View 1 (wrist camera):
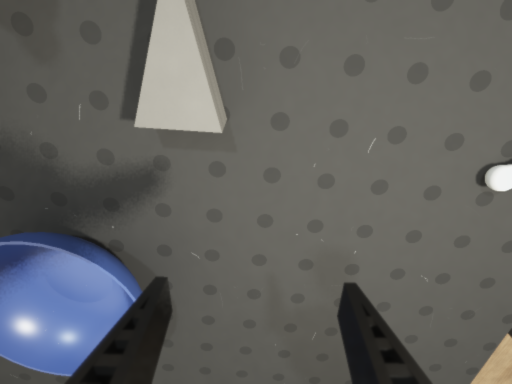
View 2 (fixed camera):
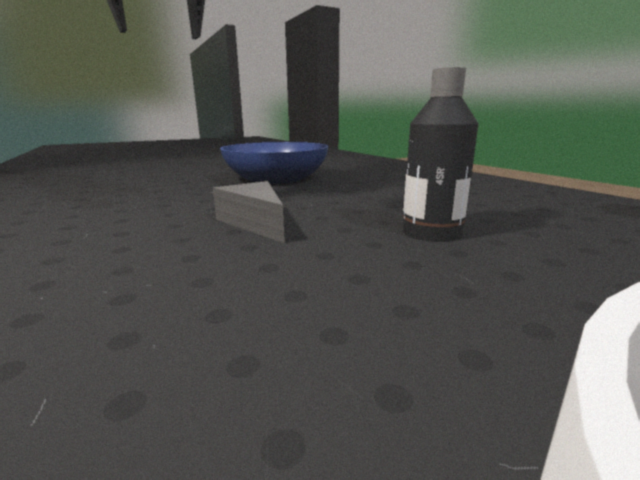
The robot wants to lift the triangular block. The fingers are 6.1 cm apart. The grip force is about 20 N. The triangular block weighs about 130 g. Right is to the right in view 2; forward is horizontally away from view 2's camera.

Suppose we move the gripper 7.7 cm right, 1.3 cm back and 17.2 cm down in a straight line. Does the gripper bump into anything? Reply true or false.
true
